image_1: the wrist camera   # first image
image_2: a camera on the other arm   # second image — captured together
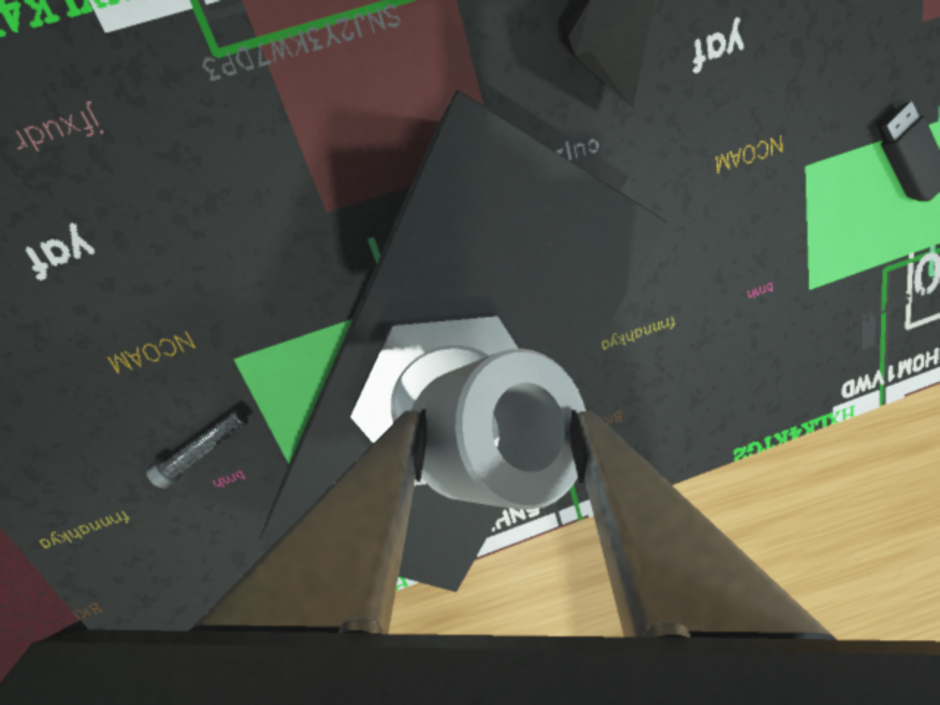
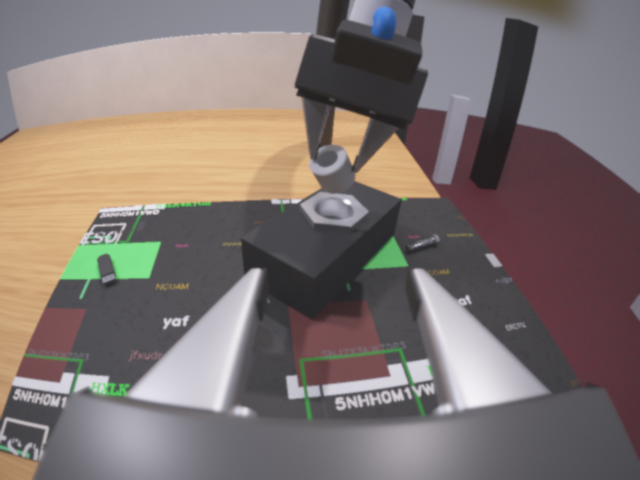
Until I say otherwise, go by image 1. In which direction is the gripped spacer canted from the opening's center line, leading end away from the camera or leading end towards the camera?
Away

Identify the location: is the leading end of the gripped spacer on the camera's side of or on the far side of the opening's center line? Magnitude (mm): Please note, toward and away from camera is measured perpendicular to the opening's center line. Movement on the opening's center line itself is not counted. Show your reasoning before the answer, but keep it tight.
Image 1: leading end at (468, 433), opening at (452, 404)
Image 2: leading end at (337, 178), opening at (334, 207)
Let g be the gap along the axis, d the offset away from image 1's camera, and s the offset to the right in image 1
s ≈ 1.6 mm
In image 1 it looks 8.6 mm out along the axis: 0.4 g + 0.91 d - 0.01 s = 8.6
In image 2 it looks 27.4 mm out along the axis: 0.86 g + 0.5 d - 0.12 s = 27.4
Solving: g = 35.7 mm, d = -6.2 mm
Final answer: Camera's side, 6.2 mm

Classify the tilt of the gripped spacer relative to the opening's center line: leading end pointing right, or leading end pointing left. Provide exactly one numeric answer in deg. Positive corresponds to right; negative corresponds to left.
-27
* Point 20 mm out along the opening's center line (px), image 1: (461, 429)
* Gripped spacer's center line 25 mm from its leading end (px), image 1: (520, 427)
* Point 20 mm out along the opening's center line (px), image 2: (336, 190)
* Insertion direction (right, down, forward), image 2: [-0.06, 0.80, 0.60]
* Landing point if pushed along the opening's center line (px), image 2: (334, 211)
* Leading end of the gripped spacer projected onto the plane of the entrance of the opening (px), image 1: (450, 387)
